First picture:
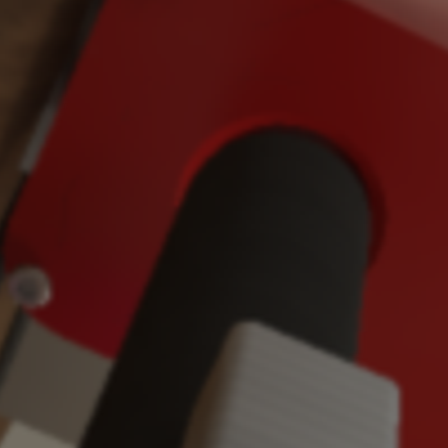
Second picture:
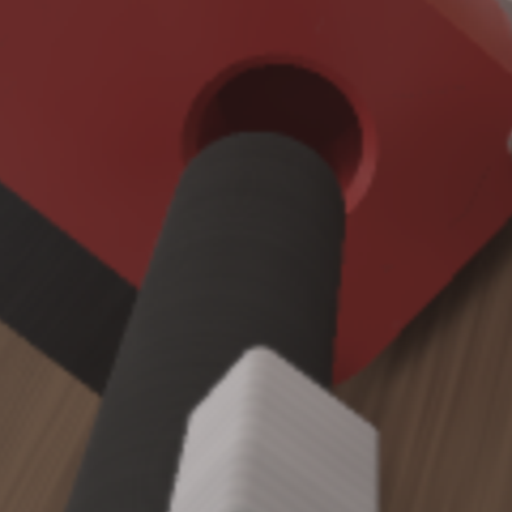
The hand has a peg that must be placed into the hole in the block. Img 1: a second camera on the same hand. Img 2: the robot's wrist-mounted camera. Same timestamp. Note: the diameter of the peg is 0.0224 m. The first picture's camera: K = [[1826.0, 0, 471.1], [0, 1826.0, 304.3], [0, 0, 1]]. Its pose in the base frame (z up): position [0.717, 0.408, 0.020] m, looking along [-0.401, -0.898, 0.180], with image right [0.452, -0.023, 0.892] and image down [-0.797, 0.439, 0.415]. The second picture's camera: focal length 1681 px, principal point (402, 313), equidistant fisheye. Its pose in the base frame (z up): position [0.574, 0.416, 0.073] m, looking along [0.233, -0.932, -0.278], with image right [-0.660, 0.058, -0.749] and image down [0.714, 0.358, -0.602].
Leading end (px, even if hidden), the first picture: (275, 221)
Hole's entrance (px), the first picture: (281, 214)
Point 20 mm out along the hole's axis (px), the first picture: (265, 274)
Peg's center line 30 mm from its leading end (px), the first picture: (252, 314)
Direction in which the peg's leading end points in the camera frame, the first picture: [-0.02, -0.36, 0.93]
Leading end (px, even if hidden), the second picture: (260, 210)
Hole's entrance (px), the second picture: (279, 148)
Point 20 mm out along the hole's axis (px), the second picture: (270, 198)
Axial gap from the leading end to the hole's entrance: 1.38 cm
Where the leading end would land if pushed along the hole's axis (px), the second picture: (266, 176)
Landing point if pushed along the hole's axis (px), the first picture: (286, 182)

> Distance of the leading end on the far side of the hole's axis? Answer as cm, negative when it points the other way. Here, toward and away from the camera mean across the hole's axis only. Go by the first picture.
-0.43

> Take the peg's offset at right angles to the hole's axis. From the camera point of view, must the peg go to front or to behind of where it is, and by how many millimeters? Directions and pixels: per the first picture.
To behind, 4.3 mm

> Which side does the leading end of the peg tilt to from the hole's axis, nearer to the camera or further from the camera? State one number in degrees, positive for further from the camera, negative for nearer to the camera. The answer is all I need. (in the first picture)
2

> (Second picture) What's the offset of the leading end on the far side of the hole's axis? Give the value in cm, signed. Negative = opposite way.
0.42

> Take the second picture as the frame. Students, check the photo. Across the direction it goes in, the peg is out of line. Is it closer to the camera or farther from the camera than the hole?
Farther

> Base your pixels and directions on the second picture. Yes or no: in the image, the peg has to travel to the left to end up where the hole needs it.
No

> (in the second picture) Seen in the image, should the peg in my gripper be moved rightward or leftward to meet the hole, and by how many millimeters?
Rightward, 1.1 mm
